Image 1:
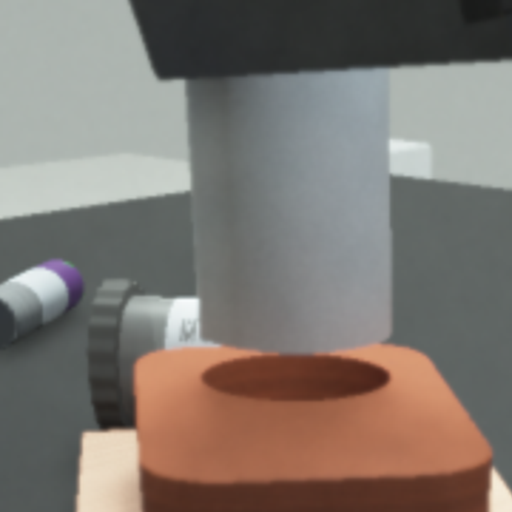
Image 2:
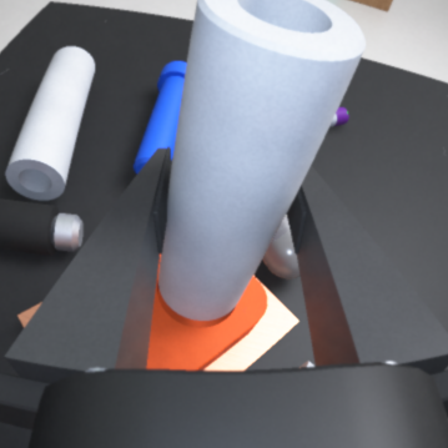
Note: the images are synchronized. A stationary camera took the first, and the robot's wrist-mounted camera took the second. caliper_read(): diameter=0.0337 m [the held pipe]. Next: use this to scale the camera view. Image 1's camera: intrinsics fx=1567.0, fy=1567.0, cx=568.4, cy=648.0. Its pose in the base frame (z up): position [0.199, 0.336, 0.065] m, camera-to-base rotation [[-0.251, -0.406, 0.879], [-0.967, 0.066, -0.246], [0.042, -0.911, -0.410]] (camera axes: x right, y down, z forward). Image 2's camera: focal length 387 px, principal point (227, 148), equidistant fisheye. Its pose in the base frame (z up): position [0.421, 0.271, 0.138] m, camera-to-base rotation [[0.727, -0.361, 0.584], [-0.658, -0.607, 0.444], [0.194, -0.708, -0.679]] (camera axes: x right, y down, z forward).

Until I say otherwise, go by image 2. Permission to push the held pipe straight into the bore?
Yes. It's lined up and straight, so slide it straight in.
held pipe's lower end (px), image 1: (295, 331)
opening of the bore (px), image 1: (297, 375)
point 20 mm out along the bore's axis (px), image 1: (293, 263)
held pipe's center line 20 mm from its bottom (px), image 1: (292, 215)
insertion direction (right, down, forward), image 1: [-0.04, 0.91, 0.41]
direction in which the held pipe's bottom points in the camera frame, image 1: [-0.04, 0.91, 0.41]
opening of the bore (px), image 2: (198, 289)
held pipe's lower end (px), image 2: (200, 281)
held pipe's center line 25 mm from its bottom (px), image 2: (210, 250)
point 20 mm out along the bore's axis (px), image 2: (205, 267)
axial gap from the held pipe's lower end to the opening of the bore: 0.008 m
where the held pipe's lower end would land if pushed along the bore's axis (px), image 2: (198, 289)
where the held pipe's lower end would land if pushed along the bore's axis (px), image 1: (297, 375)
